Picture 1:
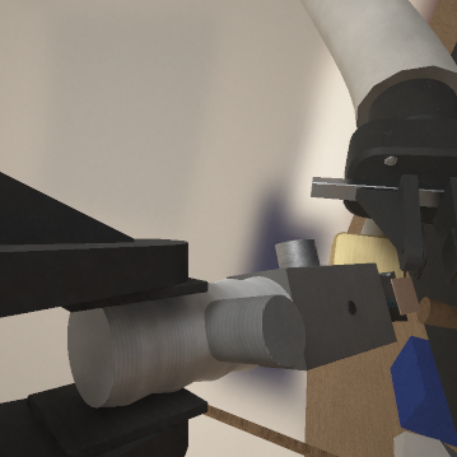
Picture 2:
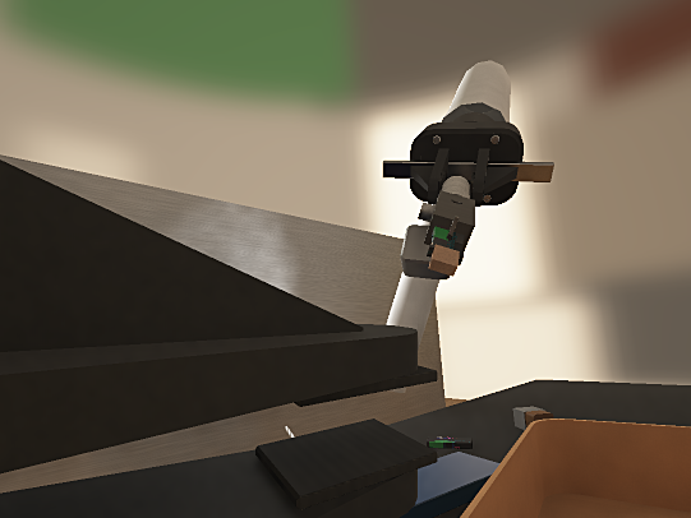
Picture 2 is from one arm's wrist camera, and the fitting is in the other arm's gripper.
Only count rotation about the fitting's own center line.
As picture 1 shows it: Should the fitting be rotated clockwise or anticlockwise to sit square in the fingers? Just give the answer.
clockwise
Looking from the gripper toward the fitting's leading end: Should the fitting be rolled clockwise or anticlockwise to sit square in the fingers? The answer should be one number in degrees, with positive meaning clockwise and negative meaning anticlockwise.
14.8
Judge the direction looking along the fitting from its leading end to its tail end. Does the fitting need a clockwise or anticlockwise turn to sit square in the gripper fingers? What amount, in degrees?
14.8 degrees anticlockwise
